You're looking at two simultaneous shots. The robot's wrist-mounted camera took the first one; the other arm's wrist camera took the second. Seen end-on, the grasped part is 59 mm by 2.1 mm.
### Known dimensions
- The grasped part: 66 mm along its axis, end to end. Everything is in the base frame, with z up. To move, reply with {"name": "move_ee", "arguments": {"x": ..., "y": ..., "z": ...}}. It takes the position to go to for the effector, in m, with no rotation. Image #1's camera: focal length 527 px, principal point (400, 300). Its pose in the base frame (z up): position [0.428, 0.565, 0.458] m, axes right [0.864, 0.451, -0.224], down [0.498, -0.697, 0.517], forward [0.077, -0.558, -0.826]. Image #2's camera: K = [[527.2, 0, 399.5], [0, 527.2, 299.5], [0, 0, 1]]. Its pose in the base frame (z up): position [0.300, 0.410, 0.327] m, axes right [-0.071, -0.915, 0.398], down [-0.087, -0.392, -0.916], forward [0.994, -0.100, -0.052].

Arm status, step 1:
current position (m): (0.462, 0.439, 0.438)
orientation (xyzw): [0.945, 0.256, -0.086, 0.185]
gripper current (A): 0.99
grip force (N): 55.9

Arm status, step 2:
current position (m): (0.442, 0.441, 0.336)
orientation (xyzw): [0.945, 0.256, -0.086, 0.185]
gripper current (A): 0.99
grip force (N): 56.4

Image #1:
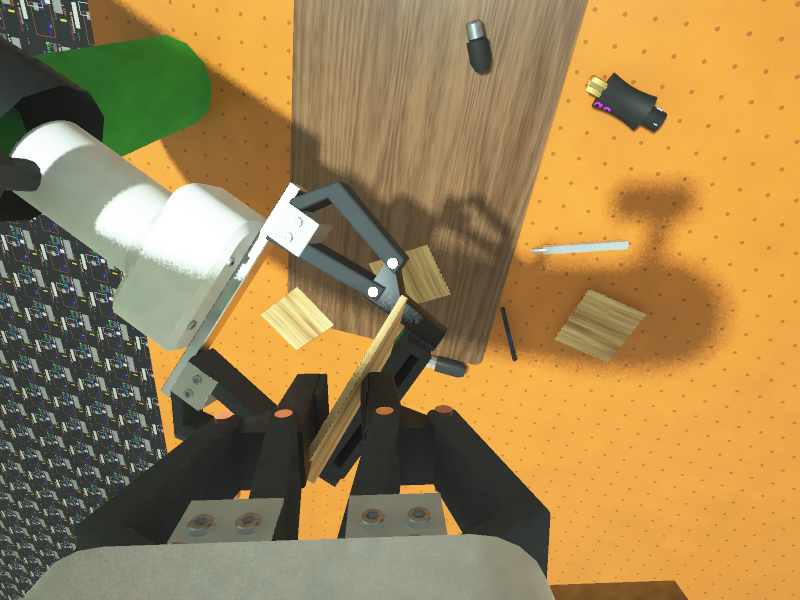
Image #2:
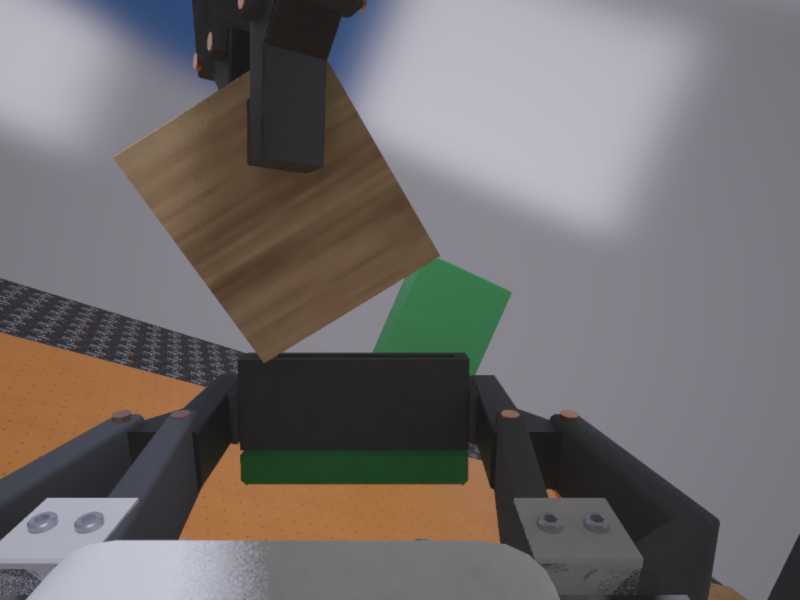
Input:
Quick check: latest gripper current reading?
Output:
0.99 A

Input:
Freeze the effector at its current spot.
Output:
{"name": "move_ee", "arguments": {"x": 0.442, "y": 0.441, "z": 0.336}}
